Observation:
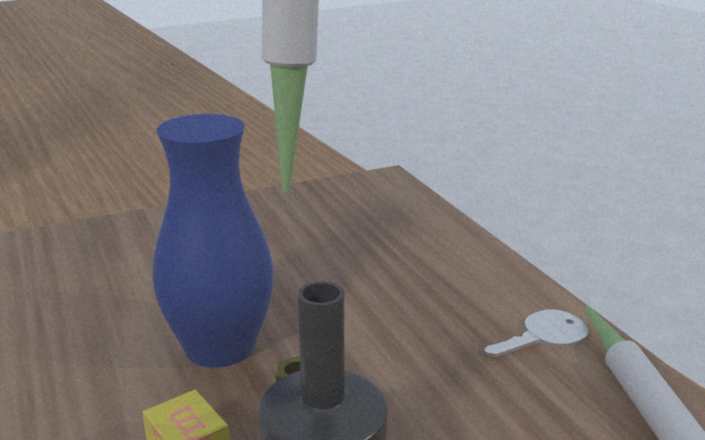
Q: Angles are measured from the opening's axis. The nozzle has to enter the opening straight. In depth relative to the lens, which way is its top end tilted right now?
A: Away from the lens
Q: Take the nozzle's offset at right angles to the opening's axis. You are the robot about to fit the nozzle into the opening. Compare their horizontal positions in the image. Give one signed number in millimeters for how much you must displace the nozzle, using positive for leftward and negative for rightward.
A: -9.6 mm
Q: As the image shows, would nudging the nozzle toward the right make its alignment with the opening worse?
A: No
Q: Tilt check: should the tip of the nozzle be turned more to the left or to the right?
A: right
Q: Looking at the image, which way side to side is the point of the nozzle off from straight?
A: Left
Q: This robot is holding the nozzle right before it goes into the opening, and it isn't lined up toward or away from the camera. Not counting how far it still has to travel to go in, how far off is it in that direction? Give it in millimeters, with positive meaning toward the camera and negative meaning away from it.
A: -10.0 mm
